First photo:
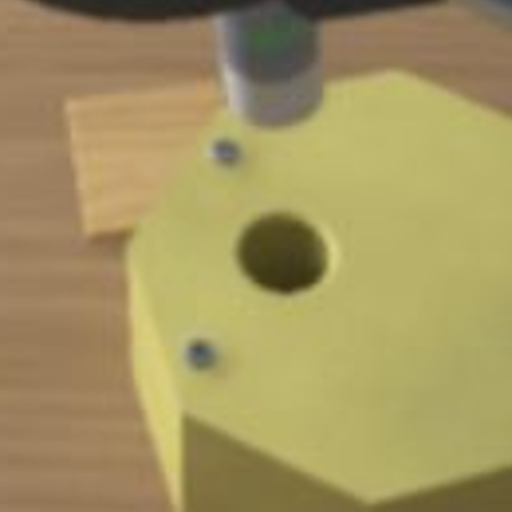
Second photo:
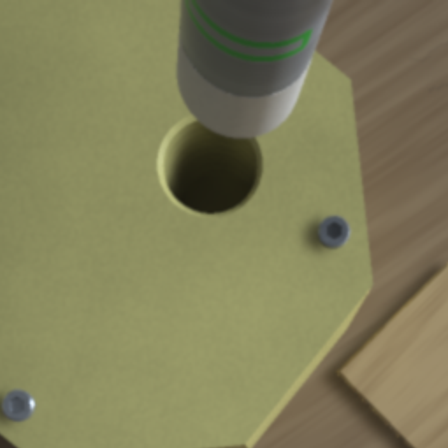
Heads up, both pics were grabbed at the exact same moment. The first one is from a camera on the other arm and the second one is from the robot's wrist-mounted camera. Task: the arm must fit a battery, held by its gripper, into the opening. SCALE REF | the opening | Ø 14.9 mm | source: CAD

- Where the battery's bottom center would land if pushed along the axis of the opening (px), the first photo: (266, 227)
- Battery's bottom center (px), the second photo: (238, 78)

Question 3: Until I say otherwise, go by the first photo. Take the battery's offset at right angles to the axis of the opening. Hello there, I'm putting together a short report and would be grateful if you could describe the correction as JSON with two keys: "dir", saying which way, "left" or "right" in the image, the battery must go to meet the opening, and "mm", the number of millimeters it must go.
{"dir": "right", "mm": 4}

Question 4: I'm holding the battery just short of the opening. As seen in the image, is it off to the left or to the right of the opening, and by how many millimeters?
To the left, 4 mm
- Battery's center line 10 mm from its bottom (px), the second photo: (248, 31)
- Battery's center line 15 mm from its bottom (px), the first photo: (268, 23)

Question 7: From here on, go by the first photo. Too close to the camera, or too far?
Too far.

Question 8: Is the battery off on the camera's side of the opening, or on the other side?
the other side
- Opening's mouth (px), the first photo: (286, 253)
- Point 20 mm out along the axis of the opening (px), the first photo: (293, 180)
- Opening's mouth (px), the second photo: (210, 164)
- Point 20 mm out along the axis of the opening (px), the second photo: (200, 110)
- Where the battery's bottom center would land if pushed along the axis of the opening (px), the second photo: (244, 179)

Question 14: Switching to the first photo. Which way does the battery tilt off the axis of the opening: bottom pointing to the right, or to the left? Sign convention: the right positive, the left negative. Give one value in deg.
7

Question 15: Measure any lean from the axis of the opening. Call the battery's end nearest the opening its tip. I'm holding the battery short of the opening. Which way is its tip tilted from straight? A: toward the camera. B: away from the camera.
A
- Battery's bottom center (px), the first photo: (276, 94)
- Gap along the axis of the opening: 35 mm
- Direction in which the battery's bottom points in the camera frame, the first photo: [0.10, 0.55, 0.83]
